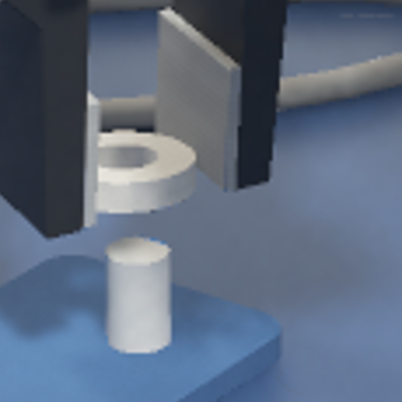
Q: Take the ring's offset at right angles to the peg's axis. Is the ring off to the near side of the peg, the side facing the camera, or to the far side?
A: far
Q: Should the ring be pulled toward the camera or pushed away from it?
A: pulled
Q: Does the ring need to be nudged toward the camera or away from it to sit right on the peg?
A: Toward it
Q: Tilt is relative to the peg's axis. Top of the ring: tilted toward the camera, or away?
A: Away
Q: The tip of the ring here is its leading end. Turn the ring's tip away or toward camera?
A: away
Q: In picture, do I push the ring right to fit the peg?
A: Yes
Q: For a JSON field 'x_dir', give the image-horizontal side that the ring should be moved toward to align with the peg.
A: right
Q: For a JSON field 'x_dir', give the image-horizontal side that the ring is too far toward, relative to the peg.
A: left
